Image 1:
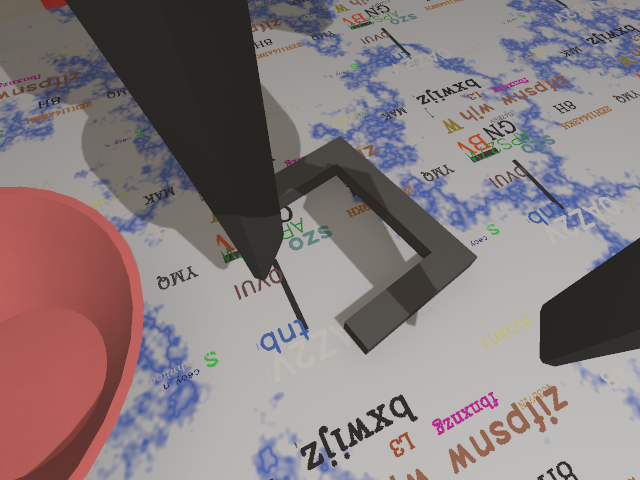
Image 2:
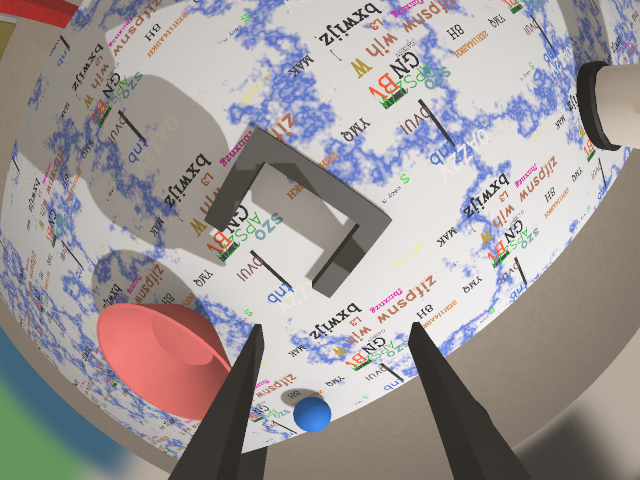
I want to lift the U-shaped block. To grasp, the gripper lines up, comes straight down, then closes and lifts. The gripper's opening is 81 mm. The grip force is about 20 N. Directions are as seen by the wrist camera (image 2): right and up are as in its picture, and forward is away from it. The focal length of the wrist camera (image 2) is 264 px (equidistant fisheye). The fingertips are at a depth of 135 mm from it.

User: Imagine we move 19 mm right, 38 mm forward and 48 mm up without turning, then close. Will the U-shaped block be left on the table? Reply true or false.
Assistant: false
